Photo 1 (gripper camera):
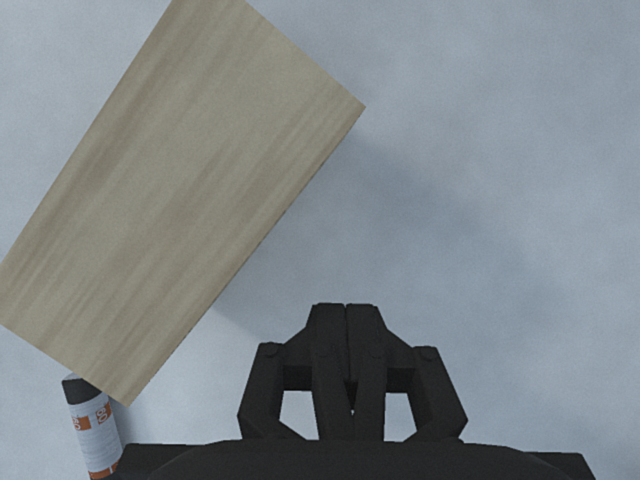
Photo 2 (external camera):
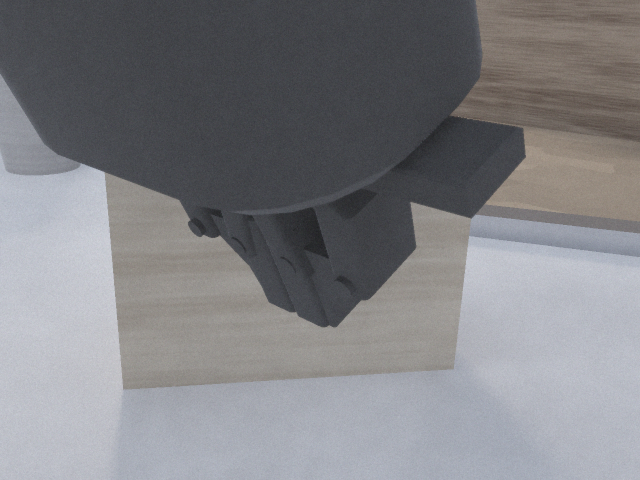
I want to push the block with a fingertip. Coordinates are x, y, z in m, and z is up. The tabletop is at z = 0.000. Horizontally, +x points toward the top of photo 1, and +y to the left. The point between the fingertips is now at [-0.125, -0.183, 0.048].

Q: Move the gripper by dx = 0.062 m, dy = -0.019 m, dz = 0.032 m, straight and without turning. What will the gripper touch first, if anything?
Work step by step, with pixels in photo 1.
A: Path of the gripper's tip: [343, 318] to [442, 118]
Height above the table: 0.048 m to 0.080 m
Nothing is in the way.
Answer: Nothing
